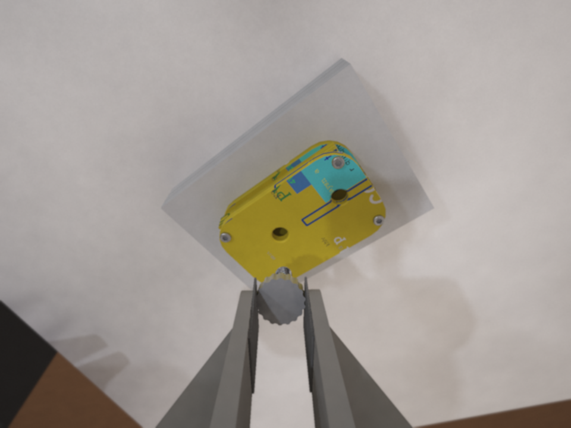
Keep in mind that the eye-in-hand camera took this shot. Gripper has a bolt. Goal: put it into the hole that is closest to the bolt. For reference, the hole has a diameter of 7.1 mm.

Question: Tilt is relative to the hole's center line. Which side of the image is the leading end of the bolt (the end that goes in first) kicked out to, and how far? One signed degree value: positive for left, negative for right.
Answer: -3°
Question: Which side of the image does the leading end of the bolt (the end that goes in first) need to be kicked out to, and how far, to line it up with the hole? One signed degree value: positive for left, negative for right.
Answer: 3°
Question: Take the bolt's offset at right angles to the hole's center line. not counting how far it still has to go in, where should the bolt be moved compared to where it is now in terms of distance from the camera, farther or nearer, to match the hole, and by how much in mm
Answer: farther, 2.6 mm
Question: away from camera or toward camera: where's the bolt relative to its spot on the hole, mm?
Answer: toward camera, 2.6 mm
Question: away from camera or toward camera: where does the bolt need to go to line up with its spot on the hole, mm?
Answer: away from camera, 2.6 mm
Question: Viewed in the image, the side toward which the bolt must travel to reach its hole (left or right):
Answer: Left
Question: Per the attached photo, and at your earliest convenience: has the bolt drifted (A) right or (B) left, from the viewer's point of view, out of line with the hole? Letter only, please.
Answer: A
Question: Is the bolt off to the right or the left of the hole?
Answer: It's off to the right.
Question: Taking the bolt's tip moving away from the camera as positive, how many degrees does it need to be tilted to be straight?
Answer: -21°
